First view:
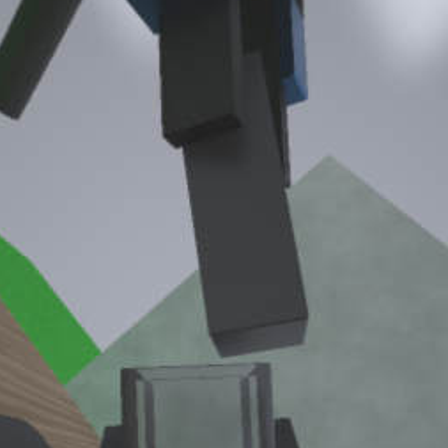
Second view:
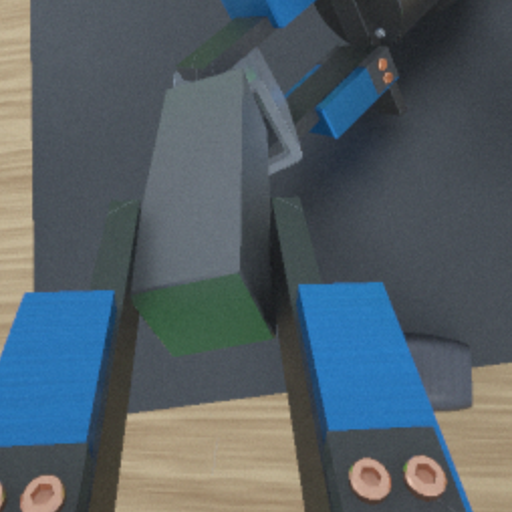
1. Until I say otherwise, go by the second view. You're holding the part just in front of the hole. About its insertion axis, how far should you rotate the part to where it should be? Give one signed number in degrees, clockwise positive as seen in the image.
-9°

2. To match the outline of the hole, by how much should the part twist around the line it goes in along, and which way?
Anticlockwise, 9°.

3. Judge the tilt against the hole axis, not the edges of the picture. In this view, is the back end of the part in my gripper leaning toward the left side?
Yes

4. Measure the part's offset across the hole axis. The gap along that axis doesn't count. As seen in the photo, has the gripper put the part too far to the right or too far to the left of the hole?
It has put it too far to the left.

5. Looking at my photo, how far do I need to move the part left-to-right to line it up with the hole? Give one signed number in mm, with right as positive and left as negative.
+6 mm

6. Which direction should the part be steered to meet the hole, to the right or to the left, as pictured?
It should be steered to the right.

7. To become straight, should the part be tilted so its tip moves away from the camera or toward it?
It should be tilted so its tip moves away from the camera.

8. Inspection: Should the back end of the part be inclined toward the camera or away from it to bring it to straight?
The back end should be inclined 8° toward the camera.

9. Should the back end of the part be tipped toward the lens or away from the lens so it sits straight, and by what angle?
Toward the lens, 8°

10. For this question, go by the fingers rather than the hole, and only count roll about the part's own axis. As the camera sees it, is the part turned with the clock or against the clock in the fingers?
against

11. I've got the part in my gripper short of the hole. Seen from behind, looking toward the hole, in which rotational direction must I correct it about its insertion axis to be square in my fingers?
Clockwise

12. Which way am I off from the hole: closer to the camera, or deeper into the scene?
Closer to the camera.
